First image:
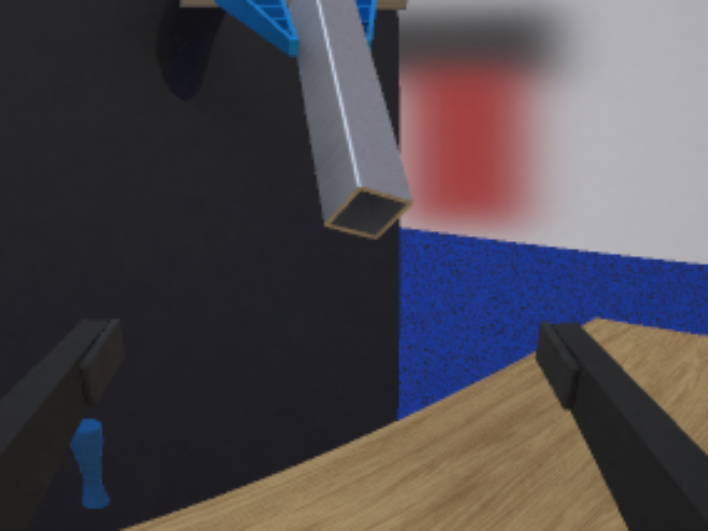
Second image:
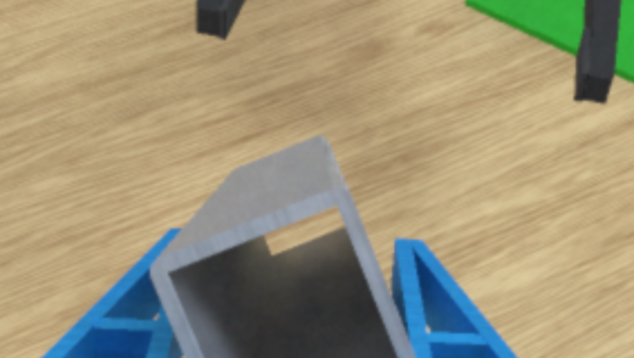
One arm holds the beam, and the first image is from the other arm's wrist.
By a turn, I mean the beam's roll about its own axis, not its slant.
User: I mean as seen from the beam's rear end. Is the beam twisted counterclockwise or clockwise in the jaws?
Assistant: counterclockwise

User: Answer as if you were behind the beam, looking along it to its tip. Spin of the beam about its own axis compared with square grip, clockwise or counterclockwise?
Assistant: counterclockwise

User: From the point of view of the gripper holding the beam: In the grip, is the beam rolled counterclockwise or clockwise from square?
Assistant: counterclockwise

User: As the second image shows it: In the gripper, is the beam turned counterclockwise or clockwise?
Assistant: counterclockwise
